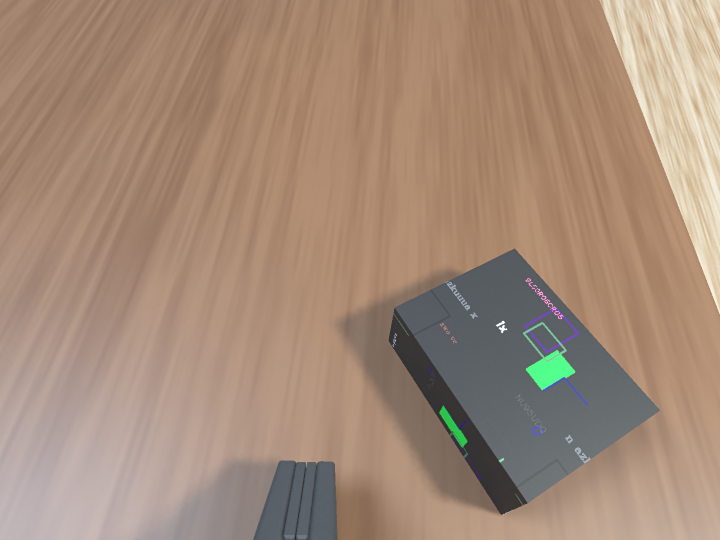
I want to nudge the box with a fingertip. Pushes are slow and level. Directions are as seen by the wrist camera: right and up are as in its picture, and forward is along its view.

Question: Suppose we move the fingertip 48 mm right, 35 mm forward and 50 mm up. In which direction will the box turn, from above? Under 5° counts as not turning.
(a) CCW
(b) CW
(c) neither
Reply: b

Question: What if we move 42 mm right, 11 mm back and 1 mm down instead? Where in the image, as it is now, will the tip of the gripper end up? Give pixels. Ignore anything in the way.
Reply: [478, 512]

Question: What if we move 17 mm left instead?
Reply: [243, 486]

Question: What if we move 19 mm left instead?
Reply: [234, 485]
